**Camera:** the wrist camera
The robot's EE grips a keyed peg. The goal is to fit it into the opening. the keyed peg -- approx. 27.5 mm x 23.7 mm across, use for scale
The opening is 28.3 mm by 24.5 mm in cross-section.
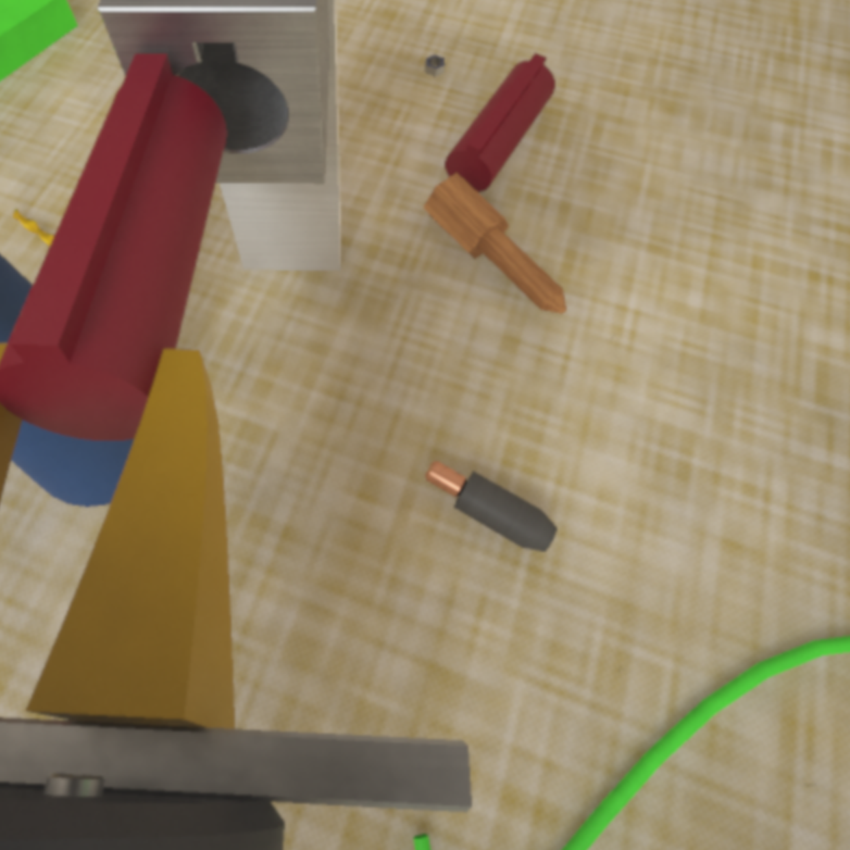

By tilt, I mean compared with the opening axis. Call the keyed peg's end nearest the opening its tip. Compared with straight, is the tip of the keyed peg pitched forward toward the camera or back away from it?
The tip is pitched back away from the camera.

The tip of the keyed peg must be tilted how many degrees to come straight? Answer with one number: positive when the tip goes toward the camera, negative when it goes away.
+8°

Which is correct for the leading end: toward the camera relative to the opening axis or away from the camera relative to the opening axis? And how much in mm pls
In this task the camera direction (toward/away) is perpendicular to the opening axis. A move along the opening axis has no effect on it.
away, 4.2 mm

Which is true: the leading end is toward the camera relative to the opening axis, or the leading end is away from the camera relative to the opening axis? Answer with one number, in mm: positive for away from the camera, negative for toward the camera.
4.2

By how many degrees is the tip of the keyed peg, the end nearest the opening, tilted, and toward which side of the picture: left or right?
4° to the right

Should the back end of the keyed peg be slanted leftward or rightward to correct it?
It should be slanted rightward.

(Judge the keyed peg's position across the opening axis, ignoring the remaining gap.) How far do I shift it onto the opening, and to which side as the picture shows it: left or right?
11.4 mm to the right

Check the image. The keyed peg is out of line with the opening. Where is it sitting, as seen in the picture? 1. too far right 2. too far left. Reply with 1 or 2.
2
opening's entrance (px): (229, 110)
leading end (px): (170, 124)
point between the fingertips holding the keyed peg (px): (98, 360)
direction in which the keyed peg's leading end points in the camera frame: [0.04, -0.82, 0.58]
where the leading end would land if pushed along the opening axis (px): (172, 111)
